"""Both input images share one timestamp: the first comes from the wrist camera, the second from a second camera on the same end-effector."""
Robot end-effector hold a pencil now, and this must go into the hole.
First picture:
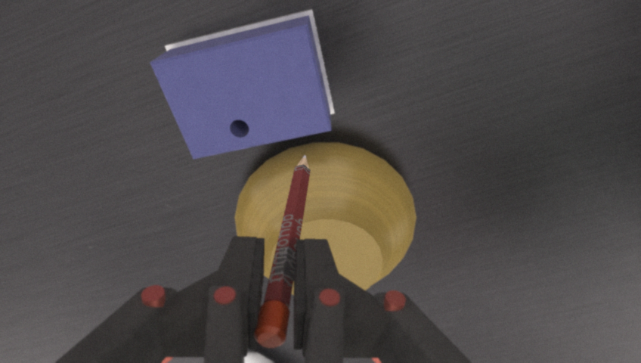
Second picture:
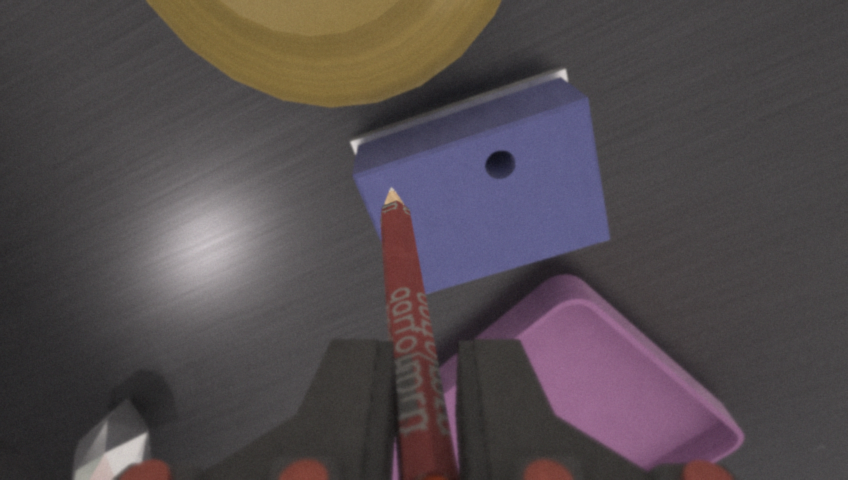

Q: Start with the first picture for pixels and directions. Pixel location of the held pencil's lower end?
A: (304, 156)

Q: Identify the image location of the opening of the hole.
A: (239, 128)

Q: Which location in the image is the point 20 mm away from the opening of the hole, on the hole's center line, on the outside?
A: (231, 147)

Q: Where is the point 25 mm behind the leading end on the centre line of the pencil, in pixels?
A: (299, 185)

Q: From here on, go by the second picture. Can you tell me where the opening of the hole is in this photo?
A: (500, 164)

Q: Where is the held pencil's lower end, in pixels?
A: (391, 188)

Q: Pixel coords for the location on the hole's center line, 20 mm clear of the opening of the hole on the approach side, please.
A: (514, 193)

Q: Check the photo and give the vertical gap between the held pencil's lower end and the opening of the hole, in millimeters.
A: 19.2

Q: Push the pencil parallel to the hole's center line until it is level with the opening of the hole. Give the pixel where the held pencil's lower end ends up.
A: (391, 161)

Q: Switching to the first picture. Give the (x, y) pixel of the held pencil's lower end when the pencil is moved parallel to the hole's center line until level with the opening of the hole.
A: (306, 137)

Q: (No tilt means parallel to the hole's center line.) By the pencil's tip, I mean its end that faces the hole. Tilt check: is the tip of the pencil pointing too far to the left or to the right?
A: right

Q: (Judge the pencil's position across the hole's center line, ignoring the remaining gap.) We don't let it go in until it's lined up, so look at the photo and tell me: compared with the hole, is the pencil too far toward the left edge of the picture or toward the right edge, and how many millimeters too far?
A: Toward the right edge, 31.5 mm

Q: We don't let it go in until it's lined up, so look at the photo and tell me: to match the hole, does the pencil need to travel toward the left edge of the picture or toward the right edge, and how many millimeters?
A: Toward the left edge, 31.5 mm
